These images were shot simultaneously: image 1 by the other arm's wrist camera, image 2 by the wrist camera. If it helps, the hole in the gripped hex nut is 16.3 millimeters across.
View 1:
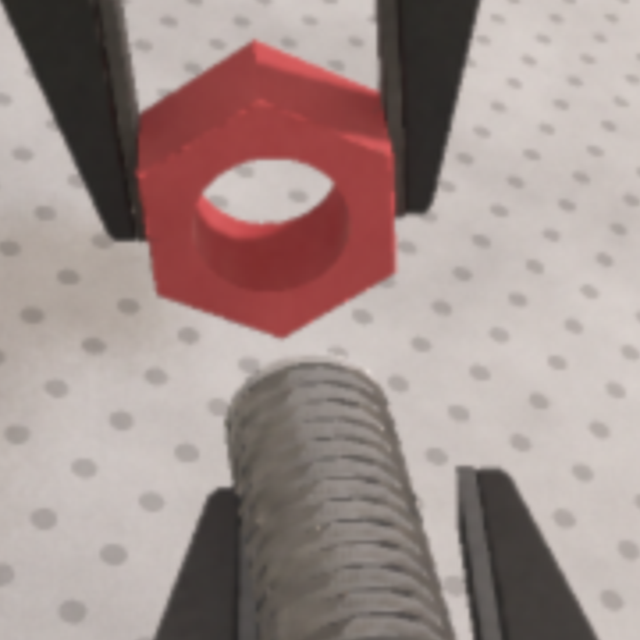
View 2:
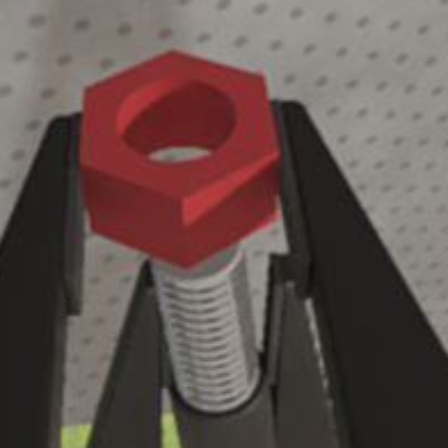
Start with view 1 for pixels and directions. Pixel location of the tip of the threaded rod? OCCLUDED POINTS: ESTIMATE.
(306, 415)
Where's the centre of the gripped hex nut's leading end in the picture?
(271, 227)
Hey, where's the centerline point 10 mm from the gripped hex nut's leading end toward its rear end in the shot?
(267, 177)
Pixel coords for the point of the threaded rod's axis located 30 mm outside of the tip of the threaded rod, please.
(269, 244)
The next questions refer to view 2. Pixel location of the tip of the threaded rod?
(195, 243)
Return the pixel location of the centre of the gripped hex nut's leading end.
(181, 187)
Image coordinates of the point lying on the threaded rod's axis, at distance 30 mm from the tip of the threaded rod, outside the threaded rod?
(172, 106)
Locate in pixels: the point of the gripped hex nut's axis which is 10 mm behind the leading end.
(177, 136)
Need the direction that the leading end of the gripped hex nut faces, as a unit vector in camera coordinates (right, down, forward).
[0.05, 0.82, 0.58]
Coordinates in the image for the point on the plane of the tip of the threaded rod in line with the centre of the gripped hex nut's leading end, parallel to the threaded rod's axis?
(197, 282)
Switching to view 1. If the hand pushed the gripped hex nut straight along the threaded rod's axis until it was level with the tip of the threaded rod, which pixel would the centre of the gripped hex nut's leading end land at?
(298, 350)
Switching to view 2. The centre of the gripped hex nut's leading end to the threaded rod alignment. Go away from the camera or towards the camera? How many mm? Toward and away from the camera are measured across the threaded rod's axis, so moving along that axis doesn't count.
8 mm away
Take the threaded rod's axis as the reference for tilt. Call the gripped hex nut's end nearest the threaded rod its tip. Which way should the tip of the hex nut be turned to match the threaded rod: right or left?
Right
